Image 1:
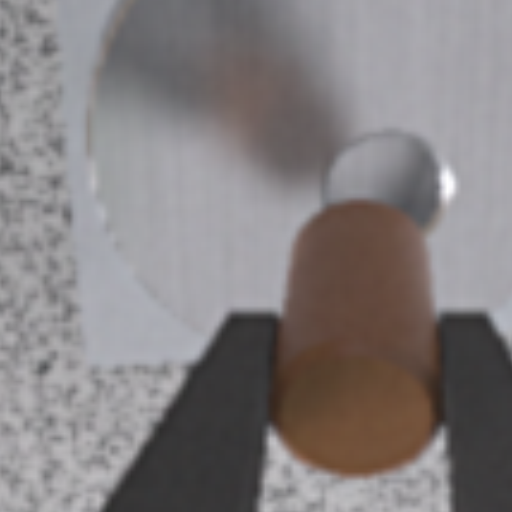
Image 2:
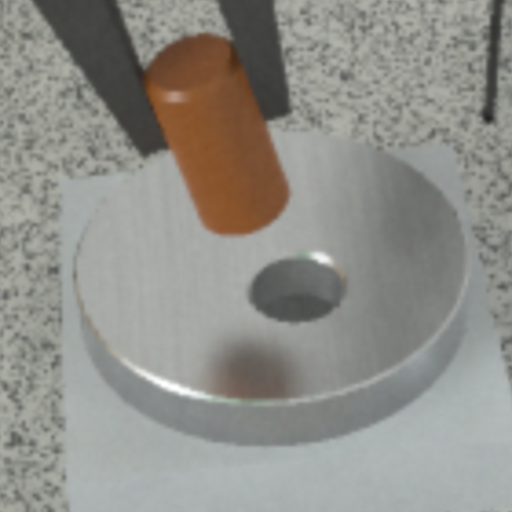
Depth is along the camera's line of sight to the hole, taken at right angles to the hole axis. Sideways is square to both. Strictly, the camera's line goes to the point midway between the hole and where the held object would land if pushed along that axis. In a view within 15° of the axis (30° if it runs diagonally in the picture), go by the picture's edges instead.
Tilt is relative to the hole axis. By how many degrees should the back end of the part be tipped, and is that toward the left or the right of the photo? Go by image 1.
12°, toward the right.
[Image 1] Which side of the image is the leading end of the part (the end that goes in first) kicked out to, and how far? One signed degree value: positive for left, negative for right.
-12°
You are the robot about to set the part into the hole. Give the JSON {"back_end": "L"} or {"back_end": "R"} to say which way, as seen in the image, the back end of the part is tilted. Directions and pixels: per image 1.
{"back_end": "L"}
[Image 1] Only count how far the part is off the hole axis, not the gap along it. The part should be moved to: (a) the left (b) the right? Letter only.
b
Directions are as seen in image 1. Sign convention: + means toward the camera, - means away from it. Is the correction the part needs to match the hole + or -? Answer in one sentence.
The correction is -.
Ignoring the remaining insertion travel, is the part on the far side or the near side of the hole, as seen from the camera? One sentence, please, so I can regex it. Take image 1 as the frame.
It is on the near side.
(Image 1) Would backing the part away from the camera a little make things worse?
No
